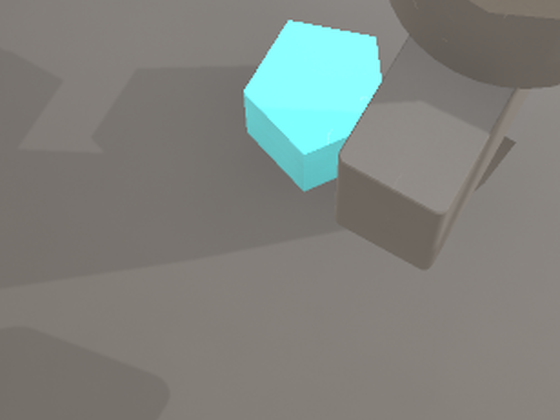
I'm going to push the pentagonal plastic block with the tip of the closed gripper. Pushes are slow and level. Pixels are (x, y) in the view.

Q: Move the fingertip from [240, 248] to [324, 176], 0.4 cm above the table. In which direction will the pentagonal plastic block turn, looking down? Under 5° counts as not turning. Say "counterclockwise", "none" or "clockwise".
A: counterclockwise
